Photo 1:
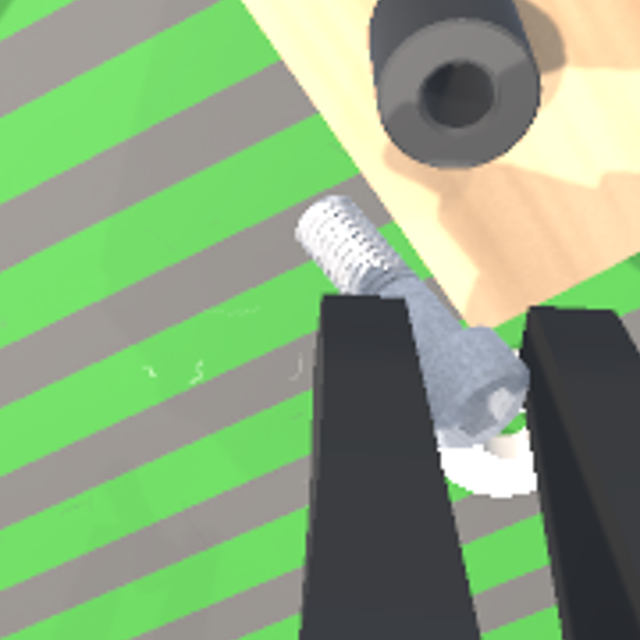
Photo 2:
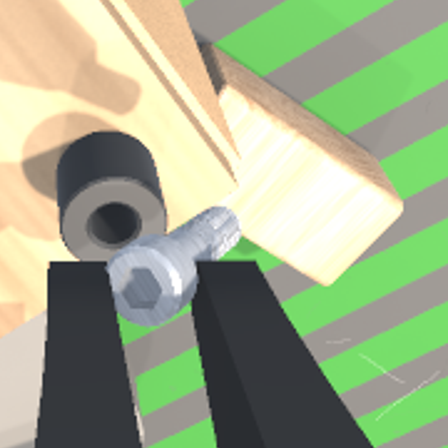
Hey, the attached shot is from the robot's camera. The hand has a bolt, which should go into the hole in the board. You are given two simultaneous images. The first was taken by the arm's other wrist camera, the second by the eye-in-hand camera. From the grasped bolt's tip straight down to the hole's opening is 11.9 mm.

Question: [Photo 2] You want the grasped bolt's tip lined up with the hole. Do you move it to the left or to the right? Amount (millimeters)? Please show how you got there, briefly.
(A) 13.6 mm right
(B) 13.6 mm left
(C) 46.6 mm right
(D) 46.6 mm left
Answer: Leading end at x=220, y=227, hole at x=114, y=226
Gap along the axis ≈ 11.9 mm
Pushed straight in, it lands at x=205, y=181
Its miss has a component of 99.6 px to the right
Scale that way ≈ 7.31 px/mm
Offset = 99.6 / 7.31 = 13.6 mm
So: B
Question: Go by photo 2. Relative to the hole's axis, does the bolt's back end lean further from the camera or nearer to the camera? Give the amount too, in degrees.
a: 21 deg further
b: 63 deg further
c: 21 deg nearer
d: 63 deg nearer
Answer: c
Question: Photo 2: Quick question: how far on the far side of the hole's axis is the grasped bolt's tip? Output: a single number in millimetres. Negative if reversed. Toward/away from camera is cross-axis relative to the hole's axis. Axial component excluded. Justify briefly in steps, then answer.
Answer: Photo 2: leading end at x=220, y=227, hole at x=114, y=226
Photo 1: leading end at x=324, y=220, hole at x=459, y=98
Let g be the gap along the axis, d the offset away from photo 2's camera, and s the offset to the right in photo 2
s ≈ 13.6 mm
In photo 2 it looks 2.3 mm out along the axis: 0.52 g + 0.85 d - 0.07 s = 2.3
In photo 1 it looks 7.2 mm out along the axis: 0.44 g - 0.89 d - 0.09 s = 7.2
Solving: g = 12.0 mm, d = -3.5 mm
So: -3.5
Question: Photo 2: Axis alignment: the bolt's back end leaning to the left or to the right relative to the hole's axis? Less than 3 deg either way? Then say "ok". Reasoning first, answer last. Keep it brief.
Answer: Leading end at x=220, y=227
20 mm back along its center line: x=156, y=275
If it were straight, that would be at x=249, y=320
The difference has a component of 81.0 px to the left
At about 9.06 px/mm, that's 81.0 / 9.06 = 8.9 mm
Its back end leans asin(8.9 / 20) = 26° that way, so its leading end points to the right
So: left
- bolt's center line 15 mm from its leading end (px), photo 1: x=420, y=333
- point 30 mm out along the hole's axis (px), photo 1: x=502, y=270
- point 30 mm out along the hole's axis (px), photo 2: x=135, y=359
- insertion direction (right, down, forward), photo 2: [-0.03, -0.55, 0.83]
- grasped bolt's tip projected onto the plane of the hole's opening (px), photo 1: x=319, y=156
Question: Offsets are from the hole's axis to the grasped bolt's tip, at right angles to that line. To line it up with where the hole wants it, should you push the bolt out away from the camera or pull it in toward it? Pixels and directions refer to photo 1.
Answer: Pull in
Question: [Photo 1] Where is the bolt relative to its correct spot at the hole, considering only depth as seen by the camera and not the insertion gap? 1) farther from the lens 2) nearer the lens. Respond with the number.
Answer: 1
